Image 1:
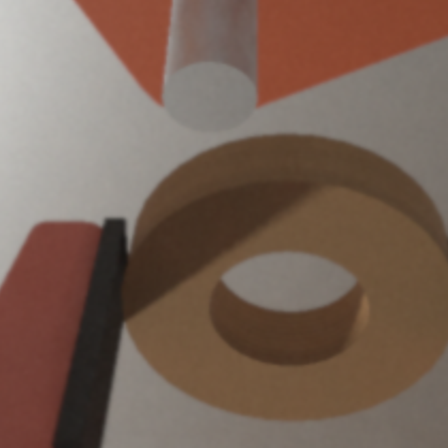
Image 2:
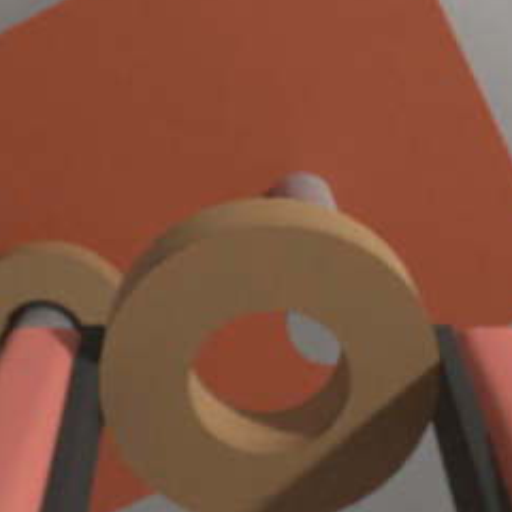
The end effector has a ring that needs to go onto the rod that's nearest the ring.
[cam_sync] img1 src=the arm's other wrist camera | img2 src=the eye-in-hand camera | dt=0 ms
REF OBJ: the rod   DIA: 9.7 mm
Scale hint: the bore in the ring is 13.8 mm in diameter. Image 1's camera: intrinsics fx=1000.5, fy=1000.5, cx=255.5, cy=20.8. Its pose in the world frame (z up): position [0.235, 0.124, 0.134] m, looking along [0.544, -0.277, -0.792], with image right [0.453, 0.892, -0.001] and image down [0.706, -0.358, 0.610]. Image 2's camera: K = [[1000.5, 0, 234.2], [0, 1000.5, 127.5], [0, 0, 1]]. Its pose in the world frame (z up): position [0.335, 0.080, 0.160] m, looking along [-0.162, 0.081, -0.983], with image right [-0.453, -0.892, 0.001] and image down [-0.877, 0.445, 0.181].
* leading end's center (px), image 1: (289, 257)
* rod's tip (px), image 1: (209, 98)
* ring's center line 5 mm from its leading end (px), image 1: (288, 298)
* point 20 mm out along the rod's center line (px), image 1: (201, 253)
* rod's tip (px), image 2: (332, 322)
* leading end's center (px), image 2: (265, 345)
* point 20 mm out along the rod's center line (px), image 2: (354, 406)
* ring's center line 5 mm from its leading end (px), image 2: (269, 374)
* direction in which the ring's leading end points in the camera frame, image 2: [-0.04, -0.30, 0.95]
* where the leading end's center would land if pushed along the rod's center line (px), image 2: (260, 283)
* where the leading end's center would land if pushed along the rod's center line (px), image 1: (285, 129)

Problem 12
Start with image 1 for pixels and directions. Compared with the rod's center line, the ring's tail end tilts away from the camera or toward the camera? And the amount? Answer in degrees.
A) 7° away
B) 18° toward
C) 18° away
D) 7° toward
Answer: D

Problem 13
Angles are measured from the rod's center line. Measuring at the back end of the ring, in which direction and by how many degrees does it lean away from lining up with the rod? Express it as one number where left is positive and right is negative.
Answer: +2°

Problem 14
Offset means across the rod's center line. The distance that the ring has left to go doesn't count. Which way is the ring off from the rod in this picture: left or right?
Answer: right

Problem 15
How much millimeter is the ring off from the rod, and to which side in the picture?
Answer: 7.9 mm to the right

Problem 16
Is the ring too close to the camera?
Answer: No.

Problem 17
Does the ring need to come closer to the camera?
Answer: Yes.

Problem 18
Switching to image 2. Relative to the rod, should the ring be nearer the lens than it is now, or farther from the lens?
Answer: Farther
